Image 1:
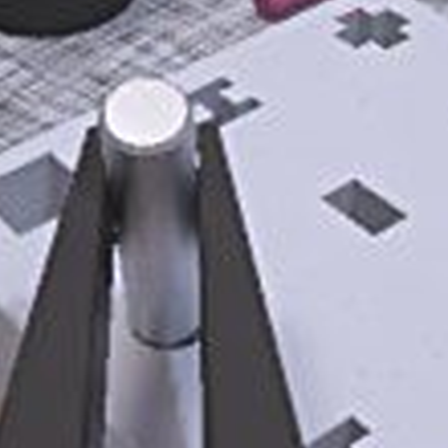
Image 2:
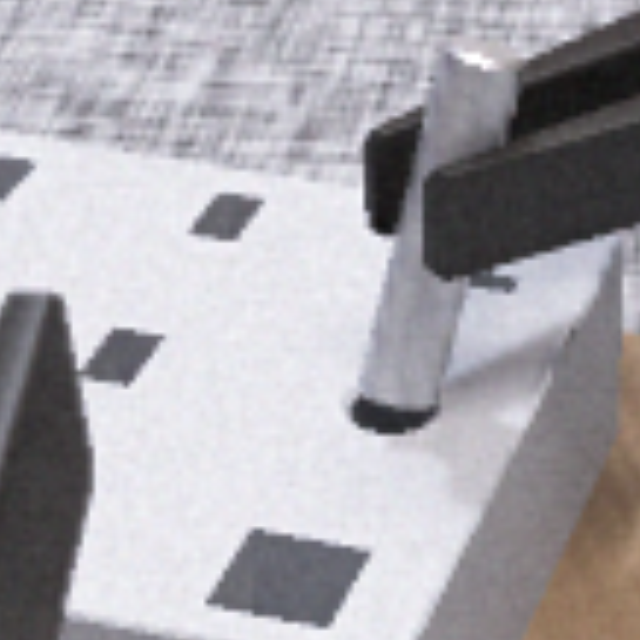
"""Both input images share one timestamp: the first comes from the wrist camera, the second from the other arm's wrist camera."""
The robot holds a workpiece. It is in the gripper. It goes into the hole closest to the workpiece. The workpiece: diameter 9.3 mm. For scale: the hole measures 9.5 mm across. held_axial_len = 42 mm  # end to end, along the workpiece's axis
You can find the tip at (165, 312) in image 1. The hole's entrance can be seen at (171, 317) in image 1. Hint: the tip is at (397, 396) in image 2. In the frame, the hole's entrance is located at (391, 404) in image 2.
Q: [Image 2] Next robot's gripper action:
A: Swing the workpiece's top 14° left and 12° to the near side, pivoting on its tip. Shift the workpiece 1 mm left. Then guide it straight in.
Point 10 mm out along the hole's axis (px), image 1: (165, 258)
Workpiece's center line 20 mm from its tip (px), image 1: (157, 228)
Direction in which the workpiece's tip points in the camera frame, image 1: [0.01, 0.56, 0.83]
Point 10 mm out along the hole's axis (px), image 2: (390, 330)
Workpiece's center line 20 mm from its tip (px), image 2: (438, 233)
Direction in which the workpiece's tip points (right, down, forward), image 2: [-0.27, 0.90, 0.35]
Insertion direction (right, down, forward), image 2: [-0.05, 0.83, 0.56]
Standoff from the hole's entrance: 1 mm
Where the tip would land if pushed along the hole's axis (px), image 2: (397, 406)
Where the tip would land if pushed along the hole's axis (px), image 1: (166, 319)
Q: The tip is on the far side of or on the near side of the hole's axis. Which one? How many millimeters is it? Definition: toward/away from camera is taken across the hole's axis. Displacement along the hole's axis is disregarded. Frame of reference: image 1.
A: 0 mm
